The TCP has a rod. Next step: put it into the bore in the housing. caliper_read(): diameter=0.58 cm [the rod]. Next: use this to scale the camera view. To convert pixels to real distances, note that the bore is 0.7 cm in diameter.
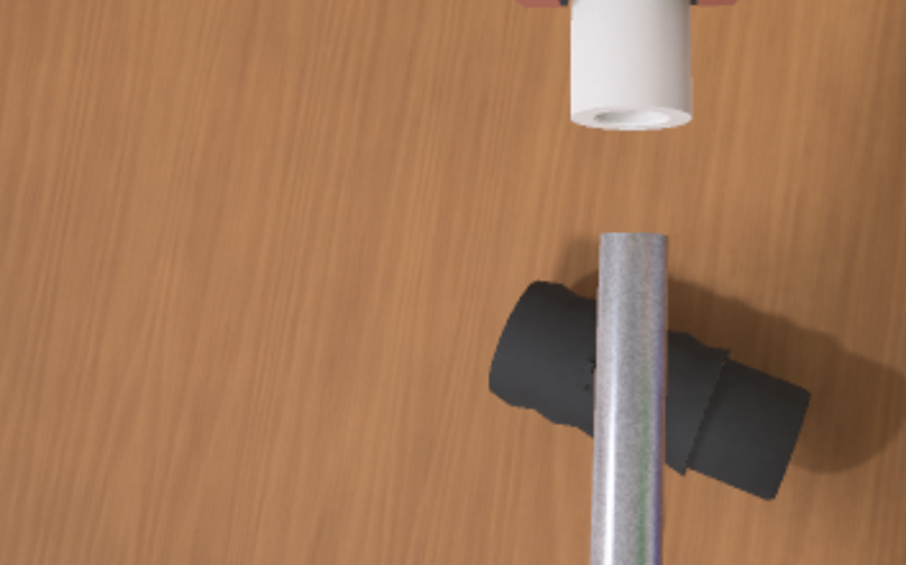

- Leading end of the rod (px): (634,235)
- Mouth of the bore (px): (631,118)
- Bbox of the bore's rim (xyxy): [595, 111, 666, 125]
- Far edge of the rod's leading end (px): (634,239)
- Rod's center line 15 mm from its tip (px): (629,418)
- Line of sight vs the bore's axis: 78 degrees
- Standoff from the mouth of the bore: 12.8 mm
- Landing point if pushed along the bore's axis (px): (634,88)
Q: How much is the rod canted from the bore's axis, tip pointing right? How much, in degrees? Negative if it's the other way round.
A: 1
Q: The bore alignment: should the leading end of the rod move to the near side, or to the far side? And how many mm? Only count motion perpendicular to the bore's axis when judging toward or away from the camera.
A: 13.0 mm to the far side
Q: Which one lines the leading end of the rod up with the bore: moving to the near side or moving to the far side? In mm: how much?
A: 13.0 mm to the far side
